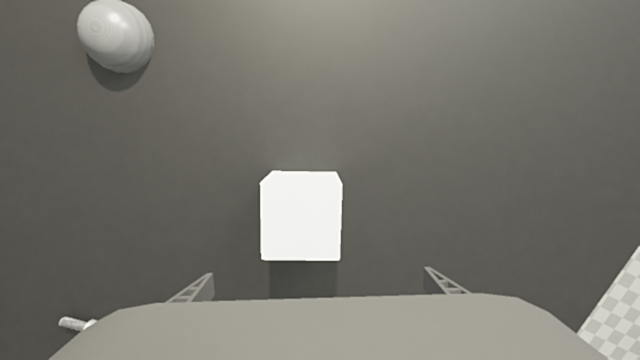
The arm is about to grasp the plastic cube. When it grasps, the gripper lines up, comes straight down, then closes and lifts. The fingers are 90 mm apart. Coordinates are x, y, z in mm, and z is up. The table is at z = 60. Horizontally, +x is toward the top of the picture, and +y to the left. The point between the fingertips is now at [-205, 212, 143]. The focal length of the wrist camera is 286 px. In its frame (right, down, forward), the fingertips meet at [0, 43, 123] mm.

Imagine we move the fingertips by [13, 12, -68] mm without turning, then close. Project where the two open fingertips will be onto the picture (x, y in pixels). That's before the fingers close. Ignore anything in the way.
[230, 211] and [367, 207]

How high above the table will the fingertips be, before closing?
14 mm

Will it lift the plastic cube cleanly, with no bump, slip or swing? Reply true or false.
true

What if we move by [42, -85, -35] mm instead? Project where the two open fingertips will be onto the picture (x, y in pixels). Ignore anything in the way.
[394, 173] and [563, 169]

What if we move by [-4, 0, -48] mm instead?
[242, 247] and [393, 243]

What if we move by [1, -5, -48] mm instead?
[249, 239] and [401, 235]

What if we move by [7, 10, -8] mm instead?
[195, 261] and [395, 255]
